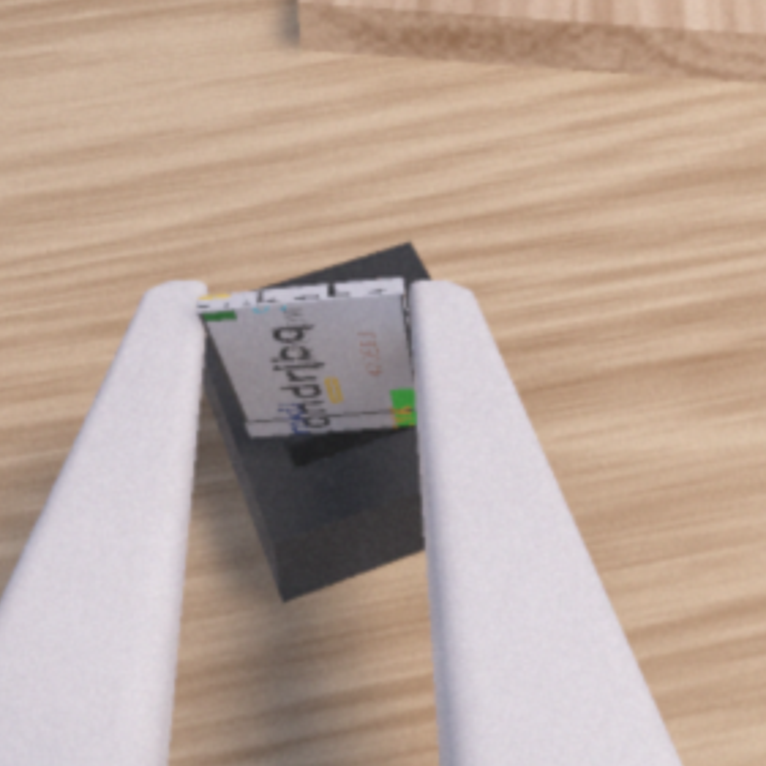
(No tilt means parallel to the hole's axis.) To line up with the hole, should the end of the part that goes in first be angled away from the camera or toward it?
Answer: toward
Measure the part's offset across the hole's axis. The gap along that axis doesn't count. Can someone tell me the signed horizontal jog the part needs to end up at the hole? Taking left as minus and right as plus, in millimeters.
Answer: +5.4 mm
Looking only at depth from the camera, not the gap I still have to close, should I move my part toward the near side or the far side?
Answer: Toward the far side.
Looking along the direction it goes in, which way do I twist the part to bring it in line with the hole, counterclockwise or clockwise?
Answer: Twist it 20° counterclockwise.
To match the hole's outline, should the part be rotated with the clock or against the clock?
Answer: against
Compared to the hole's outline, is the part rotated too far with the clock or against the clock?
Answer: with
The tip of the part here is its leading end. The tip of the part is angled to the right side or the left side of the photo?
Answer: It is angled to the right side.
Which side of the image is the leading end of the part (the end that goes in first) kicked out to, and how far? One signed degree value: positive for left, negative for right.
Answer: -7°
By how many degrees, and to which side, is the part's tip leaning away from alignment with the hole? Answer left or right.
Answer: 7 degrees, right
